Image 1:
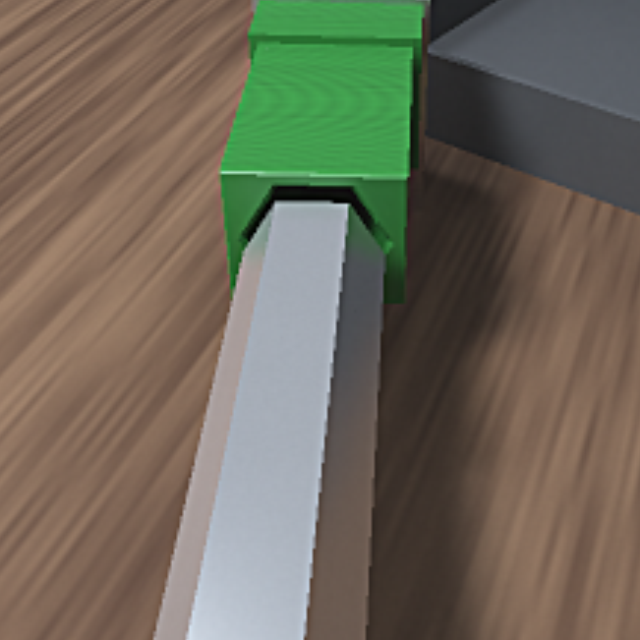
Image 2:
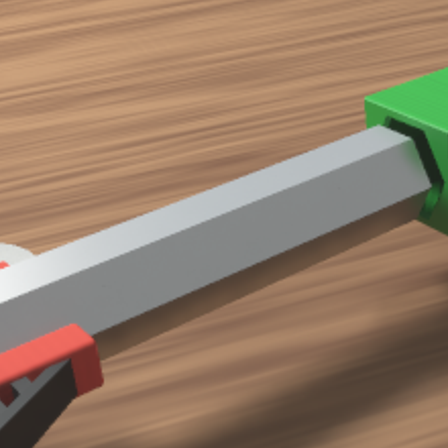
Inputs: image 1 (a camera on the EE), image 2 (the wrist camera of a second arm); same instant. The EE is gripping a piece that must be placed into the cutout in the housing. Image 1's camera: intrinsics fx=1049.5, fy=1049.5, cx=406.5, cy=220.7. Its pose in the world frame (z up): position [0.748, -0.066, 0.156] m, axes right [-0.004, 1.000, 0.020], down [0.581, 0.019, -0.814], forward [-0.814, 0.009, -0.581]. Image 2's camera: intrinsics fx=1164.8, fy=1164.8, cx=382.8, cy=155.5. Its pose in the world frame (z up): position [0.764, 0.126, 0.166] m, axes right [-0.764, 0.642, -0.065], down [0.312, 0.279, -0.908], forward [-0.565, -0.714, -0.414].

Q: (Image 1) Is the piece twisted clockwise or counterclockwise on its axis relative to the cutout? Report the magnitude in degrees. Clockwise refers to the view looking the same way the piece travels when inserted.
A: 0°
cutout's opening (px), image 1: (315, 241)
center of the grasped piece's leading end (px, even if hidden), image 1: (314, 248)
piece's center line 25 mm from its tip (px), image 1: (301, 341)
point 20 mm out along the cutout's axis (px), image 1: (305, 312)
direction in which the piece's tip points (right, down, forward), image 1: [0.01, -0.58, 0.81]
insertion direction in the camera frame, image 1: [0.02, -0.58, 0.81]
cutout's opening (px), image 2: (407, 167)
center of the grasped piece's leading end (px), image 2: (401, 170)
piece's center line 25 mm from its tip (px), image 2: (322, 203)
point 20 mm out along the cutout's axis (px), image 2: (345, 193)
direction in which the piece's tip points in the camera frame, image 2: [0.77, -0.31, 0.56]
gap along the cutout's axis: 2.1 mm
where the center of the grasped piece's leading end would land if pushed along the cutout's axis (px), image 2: (407, 167)
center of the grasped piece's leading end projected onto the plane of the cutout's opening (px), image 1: (315, 241)

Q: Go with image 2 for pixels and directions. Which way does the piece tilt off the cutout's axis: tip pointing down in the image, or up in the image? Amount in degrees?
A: 0°
